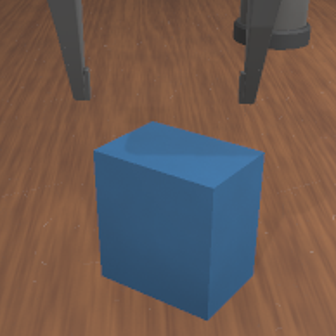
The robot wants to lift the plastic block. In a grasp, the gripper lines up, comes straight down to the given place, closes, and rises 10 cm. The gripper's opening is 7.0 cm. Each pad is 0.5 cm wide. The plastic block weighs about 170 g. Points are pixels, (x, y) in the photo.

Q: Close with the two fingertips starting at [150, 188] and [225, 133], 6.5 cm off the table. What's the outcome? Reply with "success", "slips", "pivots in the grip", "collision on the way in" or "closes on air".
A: success
